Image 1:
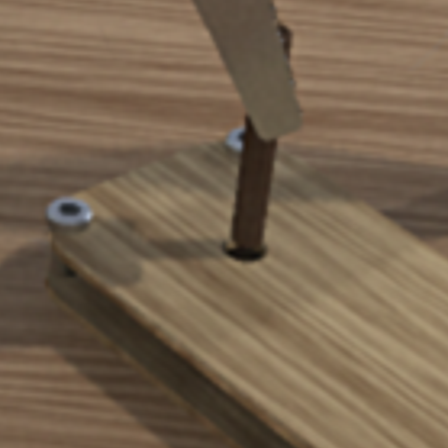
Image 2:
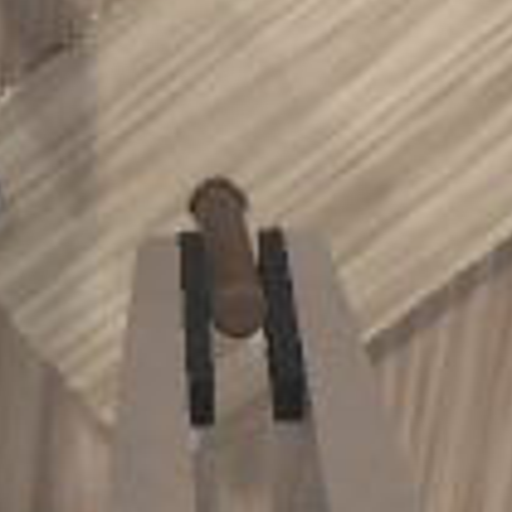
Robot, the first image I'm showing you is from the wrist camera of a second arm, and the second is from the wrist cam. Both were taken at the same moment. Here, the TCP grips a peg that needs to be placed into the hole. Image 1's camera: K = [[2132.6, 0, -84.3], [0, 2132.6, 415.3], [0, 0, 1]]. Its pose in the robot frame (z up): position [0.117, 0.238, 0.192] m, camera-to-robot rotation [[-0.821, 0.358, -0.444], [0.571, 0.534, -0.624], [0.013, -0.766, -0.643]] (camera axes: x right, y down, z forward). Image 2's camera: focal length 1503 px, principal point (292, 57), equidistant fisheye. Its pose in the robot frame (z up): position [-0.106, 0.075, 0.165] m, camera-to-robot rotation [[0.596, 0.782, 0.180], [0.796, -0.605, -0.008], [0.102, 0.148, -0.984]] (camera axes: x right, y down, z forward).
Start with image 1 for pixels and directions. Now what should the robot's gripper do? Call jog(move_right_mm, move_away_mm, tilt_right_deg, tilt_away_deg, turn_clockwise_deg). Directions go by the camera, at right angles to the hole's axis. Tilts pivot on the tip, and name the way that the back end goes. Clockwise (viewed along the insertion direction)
jog(-0.1, 0.0, 0, 0, 0)
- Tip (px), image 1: (246, 241)
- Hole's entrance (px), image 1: (244, 248)
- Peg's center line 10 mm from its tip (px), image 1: (254, 184)
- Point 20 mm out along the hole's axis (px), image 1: (261, 132)
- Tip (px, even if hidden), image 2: (218, 210)
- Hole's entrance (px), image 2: (218, 207)
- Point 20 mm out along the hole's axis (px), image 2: (230, 260)
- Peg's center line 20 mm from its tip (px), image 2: (229, 263)
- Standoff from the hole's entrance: 1.2 mm
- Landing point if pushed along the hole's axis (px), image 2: (218, 207)
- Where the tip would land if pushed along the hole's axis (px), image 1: (245, 248)
